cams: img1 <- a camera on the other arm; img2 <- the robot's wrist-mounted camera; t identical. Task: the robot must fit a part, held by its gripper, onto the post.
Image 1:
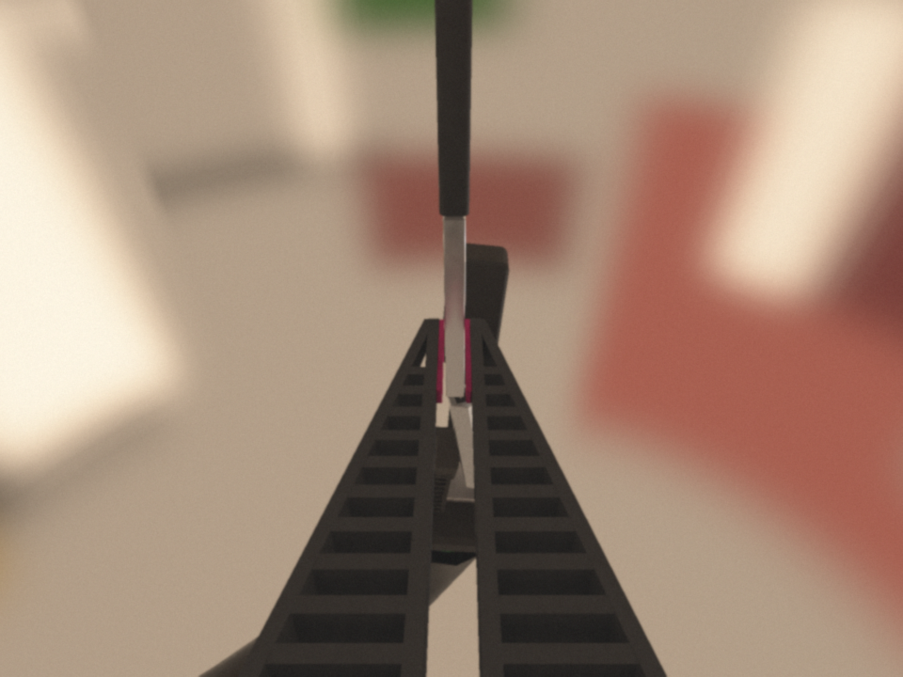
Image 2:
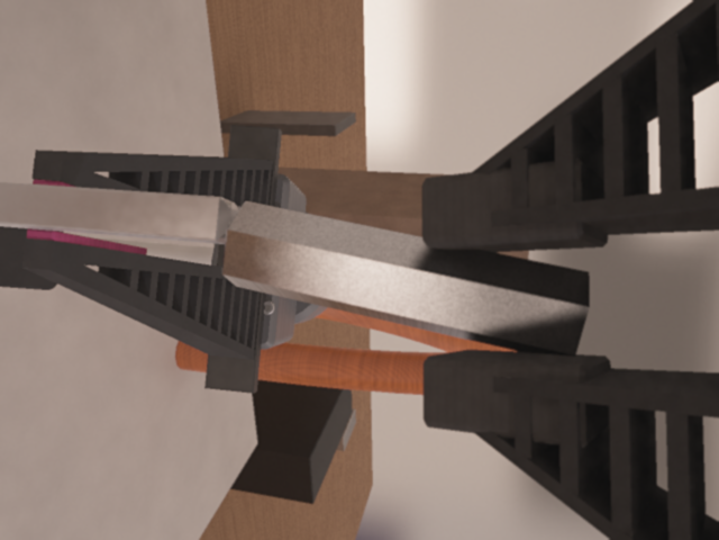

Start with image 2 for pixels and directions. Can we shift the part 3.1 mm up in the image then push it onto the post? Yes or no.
No. Tilt the part's back end 7° up in the image, pivoting on its leading end. Turn it 13° counterclockwise, as seen from its back end. Then make that move, and push it straight on.
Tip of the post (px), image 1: [454, 393]
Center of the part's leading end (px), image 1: [463, 395]
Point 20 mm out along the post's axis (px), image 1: [455, 430]
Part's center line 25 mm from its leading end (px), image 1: [471, 440]
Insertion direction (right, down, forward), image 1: [0.00, -0.77, -0.64]
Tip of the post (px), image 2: [234, 222]
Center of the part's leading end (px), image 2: [239, 244]
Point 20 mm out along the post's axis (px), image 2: [368, 232]
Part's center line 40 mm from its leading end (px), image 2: [514, 304]
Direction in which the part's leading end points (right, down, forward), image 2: [-0.96, -0.21, 0.16]
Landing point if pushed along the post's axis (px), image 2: [232, 243]
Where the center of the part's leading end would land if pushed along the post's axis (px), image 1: [463, 393]
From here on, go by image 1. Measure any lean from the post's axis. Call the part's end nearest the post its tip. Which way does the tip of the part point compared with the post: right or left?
Left
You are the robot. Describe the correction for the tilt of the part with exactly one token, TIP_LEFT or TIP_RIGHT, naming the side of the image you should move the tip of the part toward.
TIP_RIGHT
